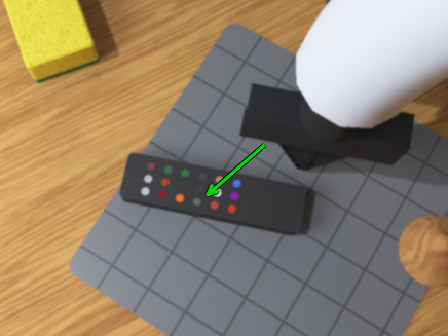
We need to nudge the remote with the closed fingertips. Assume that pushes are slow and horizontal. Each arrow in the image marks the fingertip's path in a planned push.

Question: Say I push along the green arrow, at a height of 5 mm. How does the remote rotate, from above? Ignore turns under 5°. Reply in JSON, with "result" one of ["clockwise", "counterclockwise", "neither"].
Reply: {"result": "neither"}
